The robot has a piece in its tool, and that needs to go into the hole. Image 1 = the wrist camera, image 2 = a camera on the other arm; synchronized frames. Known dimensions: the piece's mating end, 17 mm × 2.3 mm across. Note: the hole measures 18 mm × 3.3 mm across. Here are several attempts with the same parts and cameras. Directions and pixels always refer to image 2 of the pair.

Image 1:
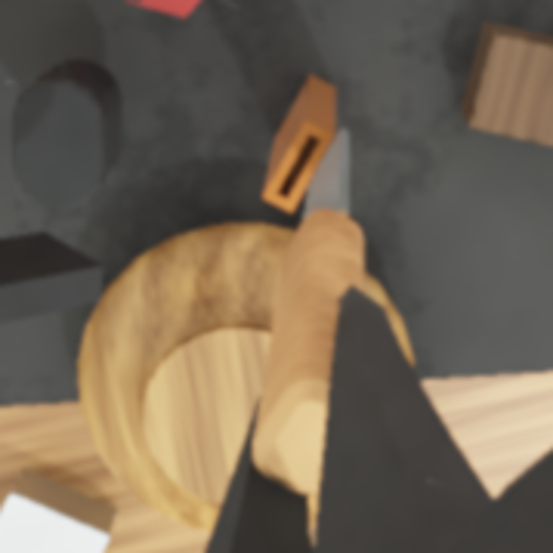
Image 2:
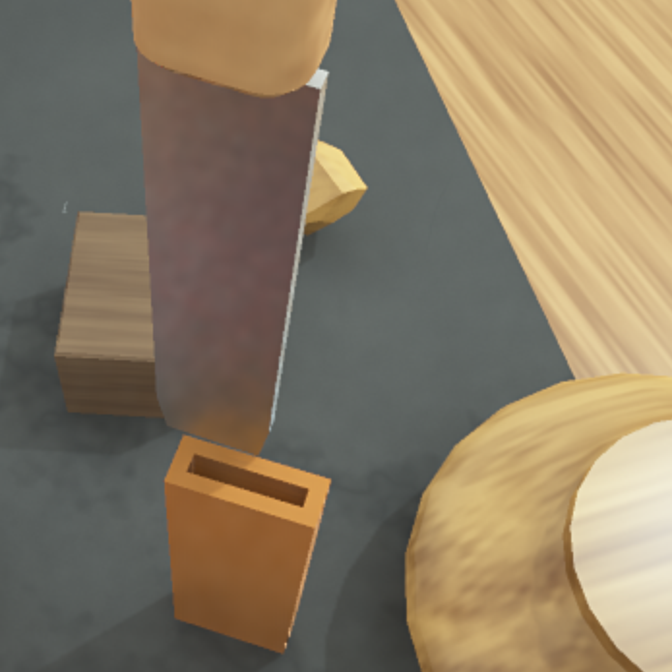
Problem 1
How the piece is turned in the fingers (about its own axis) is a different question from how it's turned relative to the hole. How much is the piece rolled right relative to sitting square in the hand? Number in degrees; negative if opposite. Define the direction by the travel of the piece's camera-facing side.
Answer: 8
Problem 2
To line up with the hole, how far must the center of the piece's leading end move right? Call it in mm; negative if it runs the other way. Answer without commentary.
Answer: 5.4
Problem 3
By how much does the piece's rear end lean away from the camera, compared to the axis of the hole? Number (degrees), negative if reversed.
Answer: -1

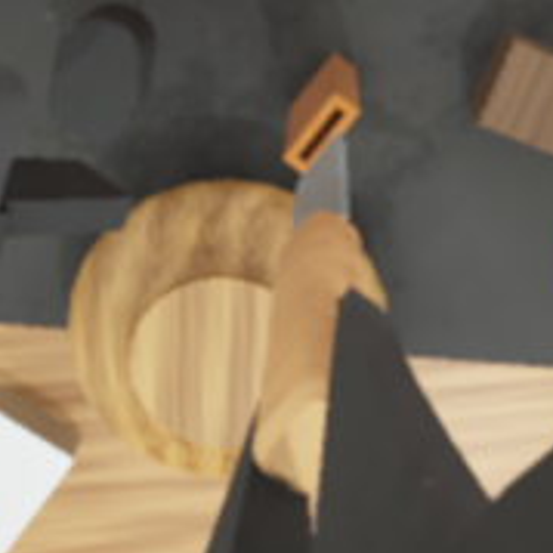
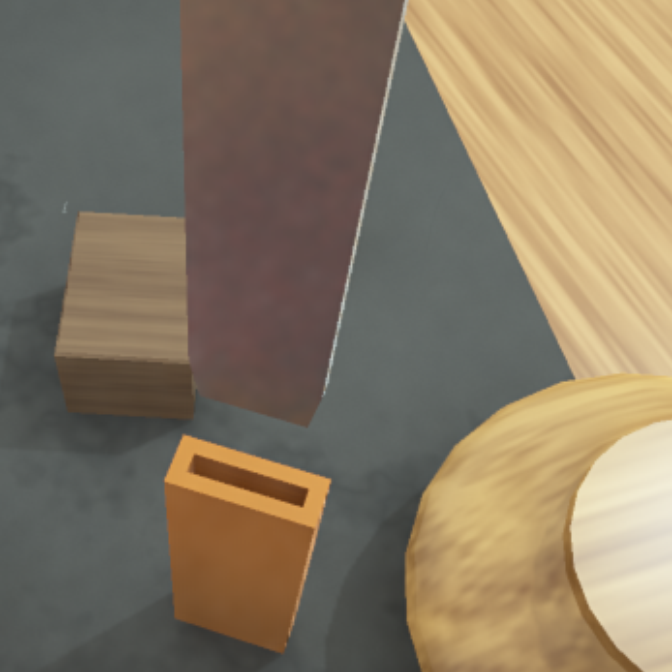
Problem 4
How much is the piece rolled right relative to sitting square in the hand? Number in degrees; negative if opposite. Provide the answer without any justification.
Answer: 0
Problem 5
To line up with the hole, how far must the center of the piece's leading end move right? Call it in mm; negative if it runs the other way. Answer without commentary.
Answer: 0.0
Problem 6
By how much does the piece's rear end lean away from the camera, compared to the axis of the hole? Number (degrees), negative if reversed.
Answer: 0

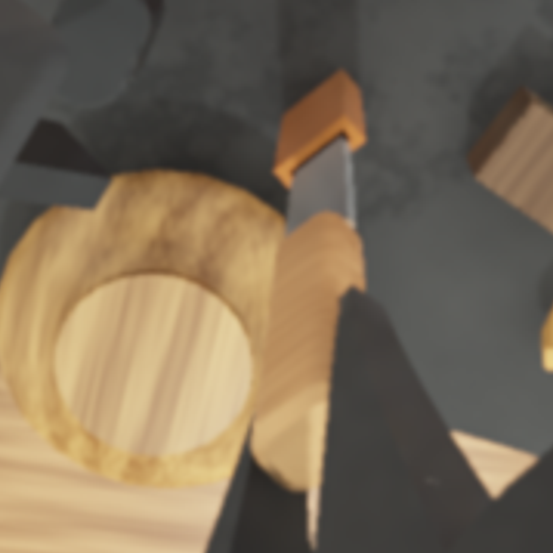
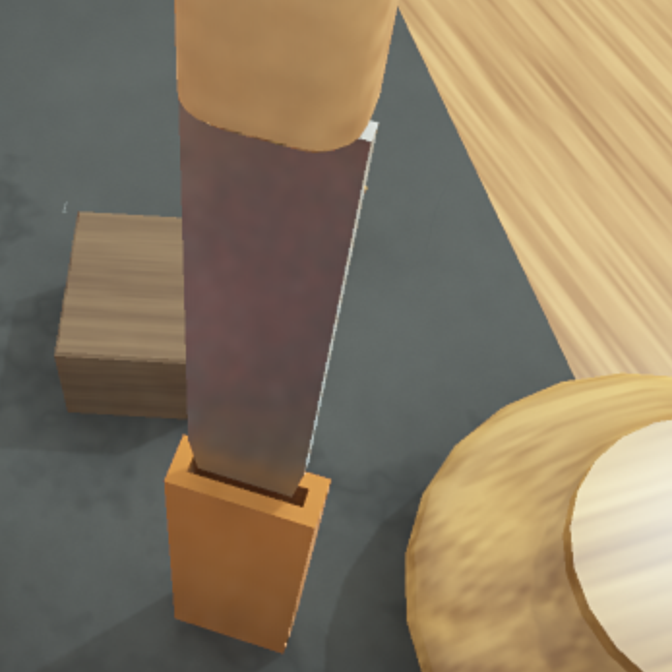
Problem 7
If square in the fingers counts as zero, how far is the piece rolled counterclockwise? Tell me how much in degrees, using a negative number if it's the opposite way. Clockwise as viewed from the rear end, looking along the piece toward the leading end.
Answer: -14
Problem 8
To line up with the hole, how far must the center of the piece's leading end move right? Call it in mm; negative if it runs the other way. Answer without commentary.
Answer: 0.3
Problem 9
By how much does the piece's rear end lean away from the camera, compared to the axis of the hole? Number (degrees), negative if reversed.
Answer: 0

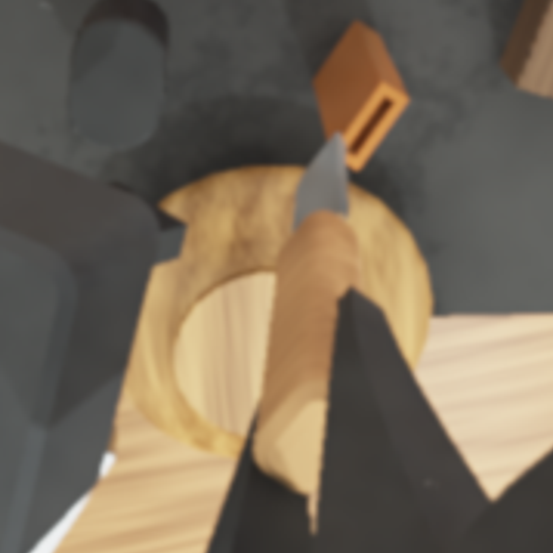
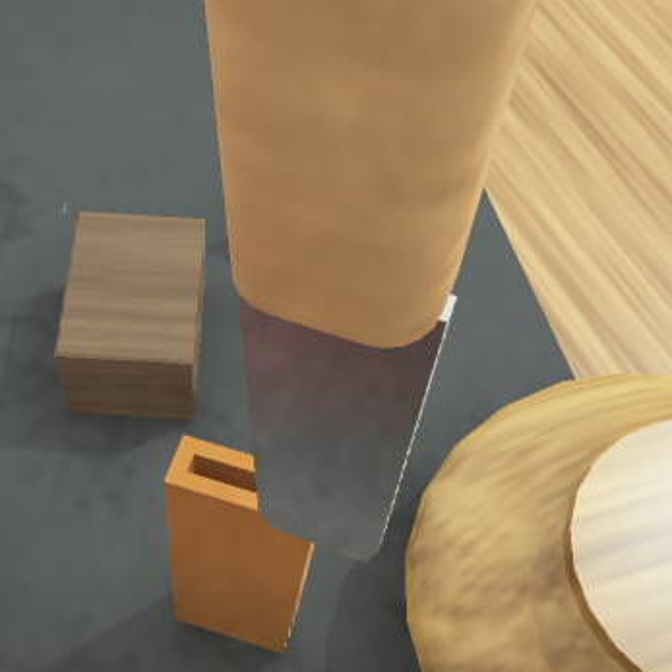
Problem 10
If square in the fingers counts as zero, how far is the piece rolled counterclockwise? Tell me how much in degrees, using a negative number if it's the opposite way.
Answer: 0
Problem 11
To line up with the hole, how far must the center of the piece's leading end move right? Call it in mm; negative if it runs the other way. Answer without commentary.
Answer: -11.6
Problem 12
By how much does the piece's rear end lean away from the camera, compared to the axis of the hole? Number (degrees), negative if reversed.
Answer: -8

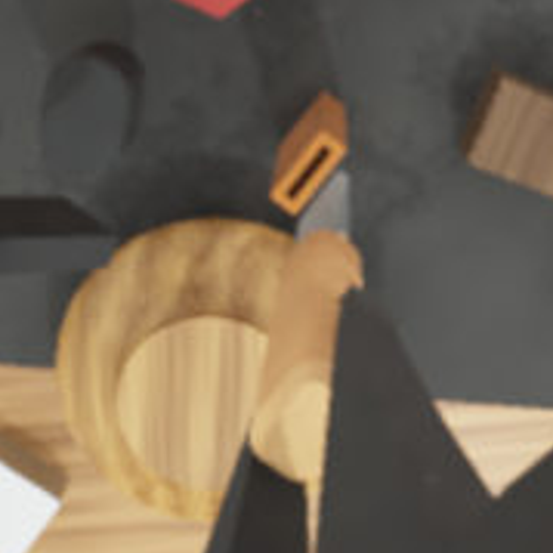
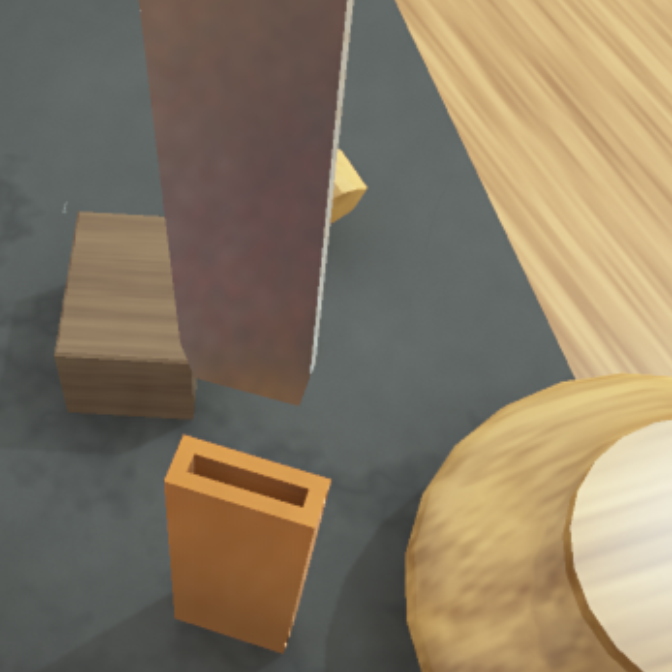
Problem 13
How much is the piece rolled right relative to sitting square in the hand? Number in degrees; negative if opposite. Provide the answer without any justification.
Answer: 0
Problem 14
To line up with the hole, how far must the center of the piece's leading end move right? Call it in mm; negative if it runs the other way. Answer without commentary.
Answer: 1.1
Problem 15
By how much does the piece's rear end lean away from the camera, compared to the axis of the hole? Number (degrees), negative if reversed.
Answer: -2
